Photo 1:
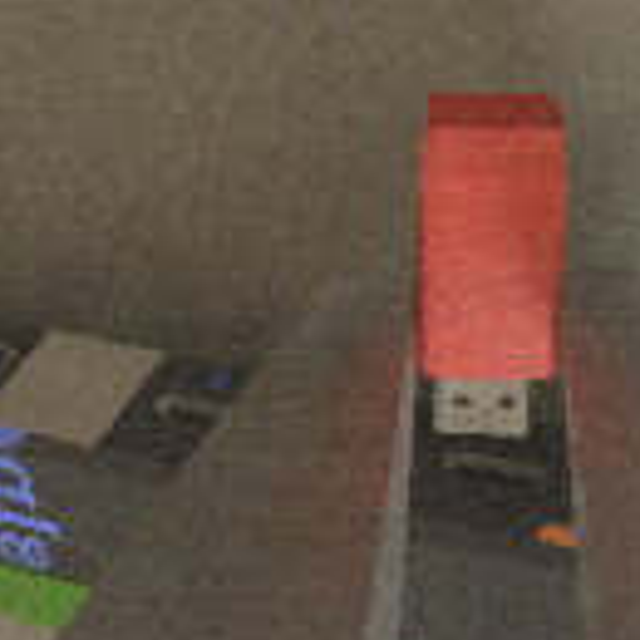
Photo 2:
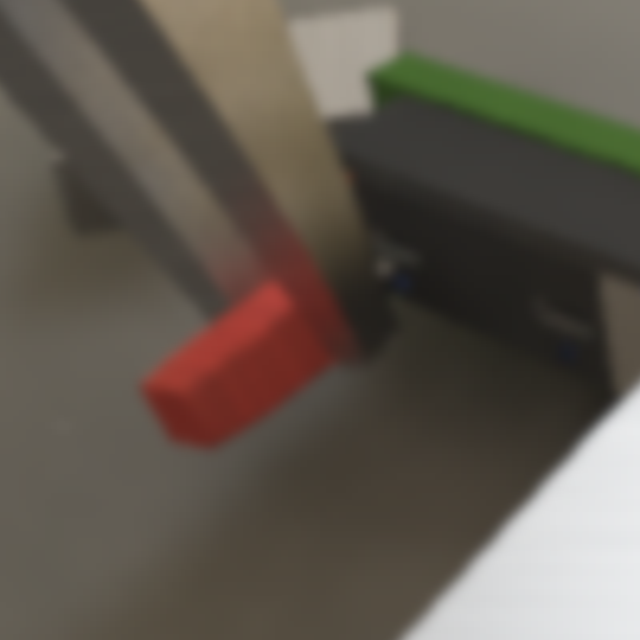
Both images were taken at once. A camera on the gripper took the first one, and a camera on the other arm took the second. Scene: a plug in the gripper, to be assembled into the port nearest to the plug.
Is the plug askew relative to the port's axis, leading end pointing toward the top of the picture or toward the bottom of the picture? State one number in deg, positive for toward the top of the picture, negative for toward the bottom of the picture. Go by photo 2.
6

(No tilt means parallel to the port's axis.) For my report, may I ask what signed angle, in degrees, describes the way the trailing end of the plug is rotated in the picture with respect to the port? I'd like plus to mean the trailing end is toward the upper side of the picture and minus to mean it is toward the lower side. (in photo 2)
-6°

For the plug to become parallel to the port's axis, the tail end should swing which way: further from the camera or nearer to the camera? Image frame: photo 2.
nearer

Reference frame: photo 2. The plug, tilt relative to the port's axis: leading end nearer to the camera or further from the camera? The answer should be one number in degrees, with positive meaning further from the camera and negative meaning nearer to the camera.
-4

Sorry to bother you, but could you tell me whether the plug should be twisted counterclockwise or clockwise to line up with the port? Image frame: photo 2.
Clockwise

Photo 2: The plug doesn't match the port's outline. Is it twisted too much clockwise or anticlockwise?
anticlockwise

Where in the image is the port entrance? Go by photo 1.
[492, 467]

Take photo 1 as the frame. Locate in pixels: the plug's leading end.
[482, 428]

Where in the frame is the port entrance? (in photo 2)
[394, 247]

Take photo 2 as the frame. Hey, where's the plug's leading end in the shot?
[376, 267]

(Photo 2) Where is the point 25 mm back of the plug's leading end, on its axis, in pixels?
[200, 399]

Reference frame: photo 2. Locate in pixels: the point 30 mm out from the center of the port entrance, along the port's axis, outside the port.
[174, 374]

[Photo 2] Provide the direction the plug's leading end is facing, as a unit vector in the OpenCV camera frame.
[0.63, -0.53, 0.57]

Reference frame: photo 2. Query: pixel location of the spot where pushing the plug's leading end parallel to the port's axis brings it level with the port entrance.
[400, 253]

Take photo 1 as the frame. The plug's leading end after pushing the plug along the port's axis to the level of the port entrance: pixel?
[482, 462]
